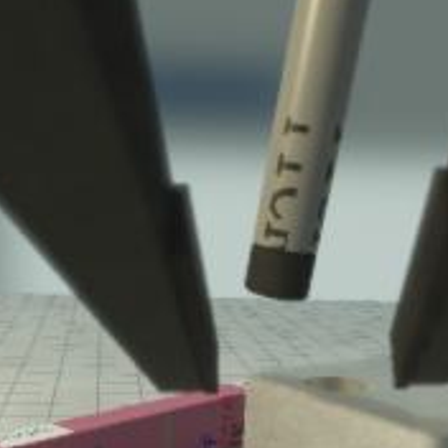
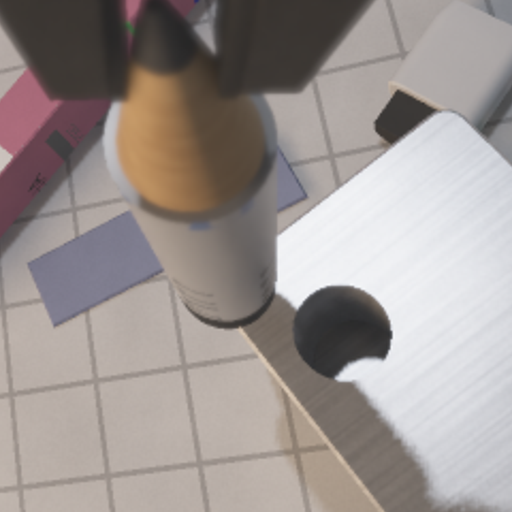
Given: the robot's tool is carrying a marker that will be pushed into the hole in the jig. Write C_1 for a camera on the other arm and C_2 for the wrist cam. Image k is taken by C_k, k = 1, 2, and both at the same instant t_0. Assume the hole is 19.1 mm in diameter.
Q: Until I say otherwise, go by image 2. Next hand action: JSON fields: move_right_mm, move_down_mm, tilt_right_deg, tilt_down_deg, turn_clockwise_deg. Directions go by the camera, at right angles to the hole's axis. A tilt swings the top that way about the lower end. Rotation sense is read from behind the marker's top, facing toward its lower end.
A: {"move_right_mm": 18.3, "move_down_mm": 6.8, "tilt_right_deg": -7, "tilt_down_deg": -4, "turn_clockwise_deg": 0}

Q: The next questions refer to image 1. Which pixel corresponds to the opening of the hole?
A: (337, 384)

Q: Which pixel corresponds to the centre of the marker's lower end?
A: (275, 294)

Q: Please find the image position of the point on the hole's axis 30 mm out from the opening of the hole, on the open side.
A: (346, 277)

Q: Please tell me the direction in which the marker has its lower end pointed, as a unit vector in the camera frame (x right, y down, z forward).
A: [-0.16, 0.94, 0.29]

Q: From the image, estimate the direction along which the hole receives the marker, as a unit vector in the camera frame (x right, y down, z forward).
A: [-0.03, 0.97, 0.23]

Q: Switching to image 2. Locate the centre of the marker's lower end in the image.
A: (226, 280)

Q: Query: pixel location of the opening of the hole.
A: (341, 331)

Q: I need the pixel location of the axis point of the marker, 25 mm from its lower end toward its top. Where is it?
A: (220, 257)

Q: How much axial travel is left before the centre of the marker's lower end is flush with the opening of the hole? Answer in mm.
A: 24 mm

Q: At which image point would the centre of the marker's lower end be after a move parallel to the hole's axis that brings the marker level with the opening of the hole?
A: (246, 304)

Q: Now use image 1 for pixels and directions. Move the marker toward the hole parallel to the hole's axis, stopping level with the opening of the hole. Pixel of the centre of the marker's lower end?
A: (270, 376)

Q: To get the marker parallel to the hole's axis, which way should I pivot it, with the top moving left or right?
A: left

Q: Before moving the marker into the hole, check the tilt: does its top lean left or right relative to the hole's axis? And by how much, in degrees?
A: 8° right

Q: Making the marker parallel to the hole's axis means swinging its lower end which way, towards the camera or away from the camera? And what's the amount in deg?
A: 3° towards
